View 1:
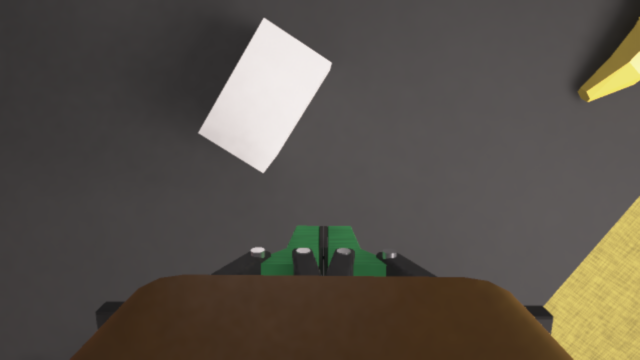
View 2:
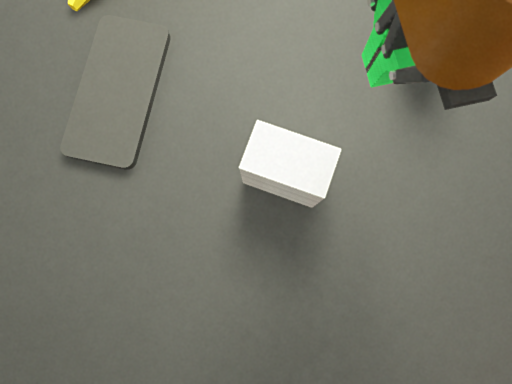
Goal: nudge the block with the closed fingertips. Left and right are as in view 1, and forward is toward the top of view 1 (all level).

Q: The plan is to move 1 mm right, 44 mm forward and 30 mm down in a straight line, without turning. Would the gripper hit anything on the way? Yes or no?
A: No
